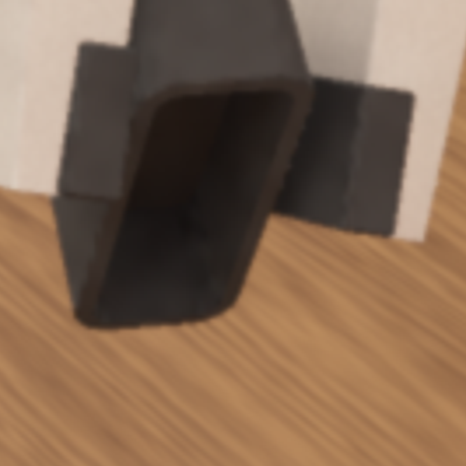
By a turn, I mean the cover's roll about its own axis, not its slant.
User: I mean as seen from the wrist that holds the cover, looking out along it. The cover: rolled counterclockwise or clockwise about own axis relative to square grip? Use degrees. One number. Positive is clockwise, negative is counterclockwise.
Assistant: +18.3
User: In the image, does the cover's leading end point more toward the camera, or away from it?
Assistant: Toward
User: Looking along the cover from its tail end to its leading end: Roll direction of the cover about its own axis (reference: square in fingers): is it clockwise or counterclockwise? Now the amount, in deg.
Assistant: 18.3 degrees clockwise
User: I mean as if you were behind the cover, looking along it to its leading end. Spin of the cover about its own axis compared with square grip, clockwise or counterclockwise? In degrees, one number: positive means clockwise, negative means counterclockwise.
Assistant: +18.3
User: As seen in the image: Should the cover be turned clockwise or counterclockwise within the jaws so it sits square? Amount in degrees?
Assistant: 18.3 degrees clockwise
